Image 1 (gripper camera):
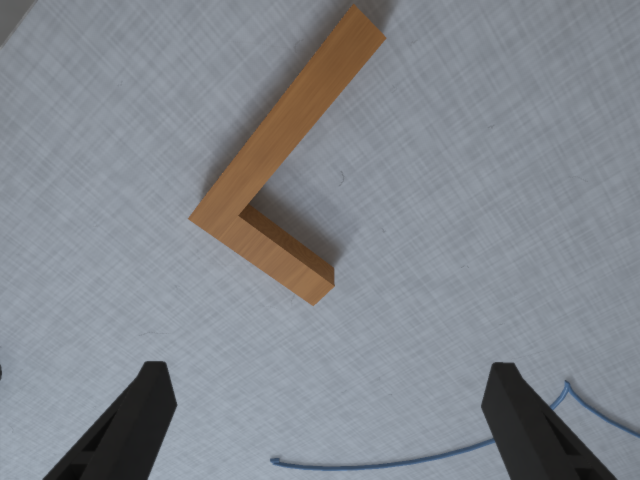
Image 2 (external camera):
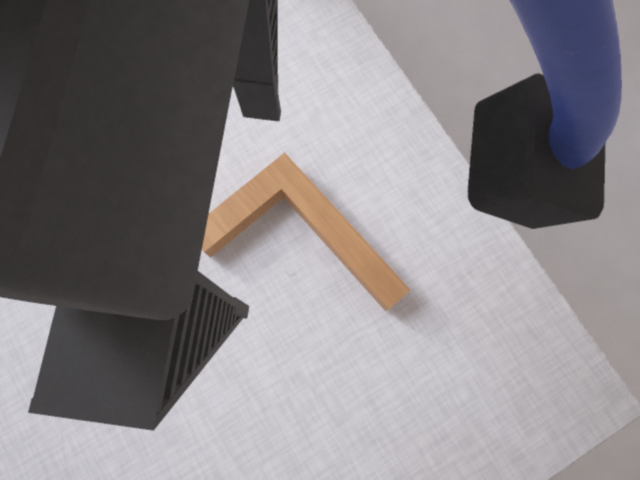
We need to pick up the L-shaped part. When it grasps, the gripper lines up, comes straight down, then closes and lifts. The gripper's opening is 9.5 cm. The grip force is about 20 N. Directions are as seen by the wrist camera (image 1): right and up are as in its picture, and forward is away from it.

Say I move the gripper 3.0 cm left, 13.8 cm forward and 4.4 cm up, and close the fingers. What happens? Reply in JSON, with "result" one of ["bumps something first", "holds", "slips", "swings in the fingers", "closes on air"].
{"result": "holds"}

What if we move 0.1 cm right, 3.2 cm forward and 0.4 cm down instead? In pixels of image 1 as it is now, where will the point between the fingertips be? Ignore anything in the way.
(327, 364)

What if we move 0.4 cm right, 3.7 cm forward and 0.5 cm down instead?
(337, 364)
